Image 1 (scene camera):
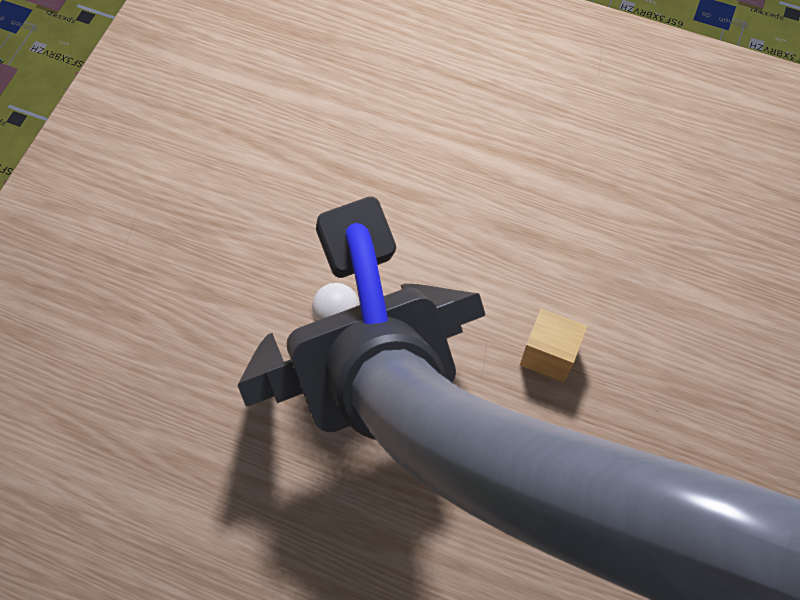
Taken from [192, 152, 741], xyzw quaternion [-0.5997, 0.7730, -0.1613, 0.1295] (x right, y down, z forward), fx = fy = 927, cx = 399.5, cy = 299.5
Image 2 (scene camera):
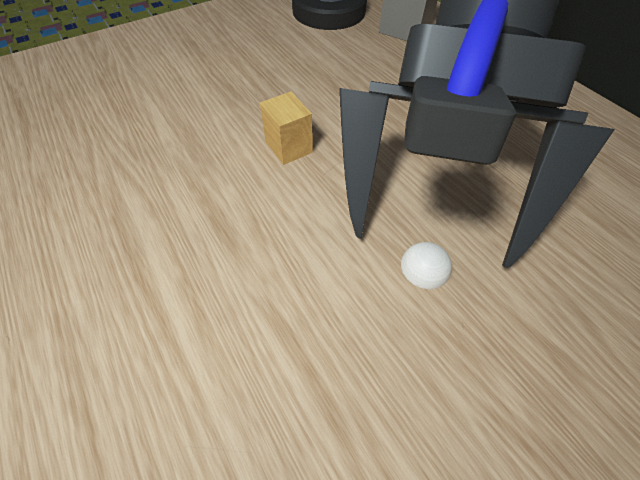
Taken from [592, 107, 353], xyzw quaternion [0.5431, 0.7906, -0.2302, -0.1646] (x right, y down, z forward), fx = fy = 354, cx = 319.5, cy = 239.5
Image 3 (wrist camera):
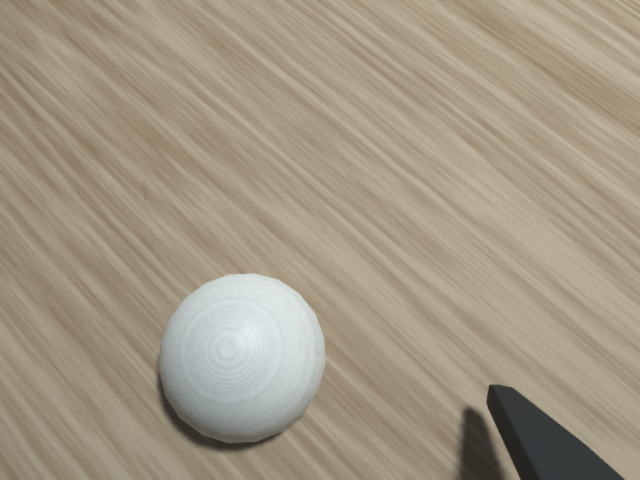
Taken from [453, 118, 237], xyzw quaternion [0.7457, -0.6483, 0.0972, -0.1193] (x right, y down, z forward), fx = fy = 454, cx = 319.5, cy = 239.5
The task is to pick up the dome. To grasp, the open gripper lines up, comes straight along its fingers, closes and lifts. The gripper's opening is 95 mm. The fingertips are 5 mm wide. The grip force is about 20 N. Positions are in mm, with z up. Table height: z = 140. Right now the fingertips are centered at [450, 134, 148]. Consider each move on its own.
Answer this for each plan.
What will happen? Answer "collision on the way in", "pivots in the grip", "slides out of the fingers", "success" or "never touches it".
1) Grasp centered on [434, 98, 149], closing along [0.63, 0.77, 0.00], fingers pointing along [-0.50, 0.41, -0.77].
collision on the way in
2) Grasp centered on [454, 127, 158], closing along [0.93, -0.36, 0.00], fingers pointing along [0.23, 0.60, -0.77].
never touches it
